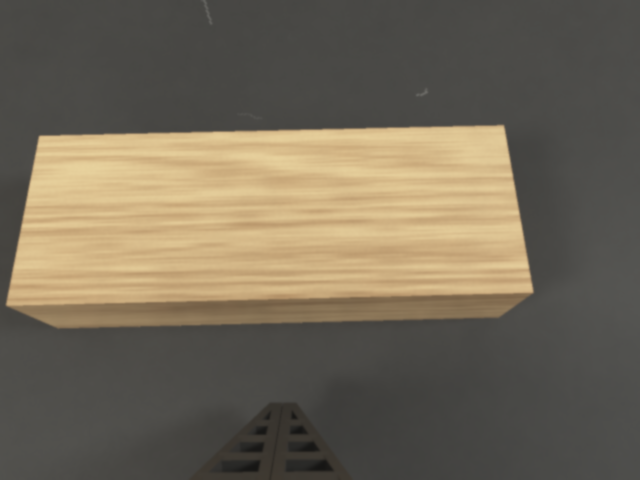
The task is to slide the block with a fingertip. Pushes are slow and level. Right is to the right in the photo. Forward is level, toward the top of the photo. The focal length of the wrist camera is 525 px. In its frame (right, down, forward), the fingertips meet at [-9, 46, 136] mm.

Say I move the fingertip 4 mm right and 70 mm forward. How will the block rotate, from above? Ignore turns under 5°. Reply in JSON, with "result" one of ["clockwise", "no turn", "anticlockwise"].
{"result": "anticlockwise"}

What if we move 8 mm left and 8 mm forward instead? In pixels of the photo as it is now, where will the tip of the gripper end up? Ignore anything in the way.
[255, 384]

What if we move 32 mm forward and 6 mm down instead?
[287, 300]

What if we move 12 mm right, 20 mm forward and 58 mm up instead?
[336, 275]
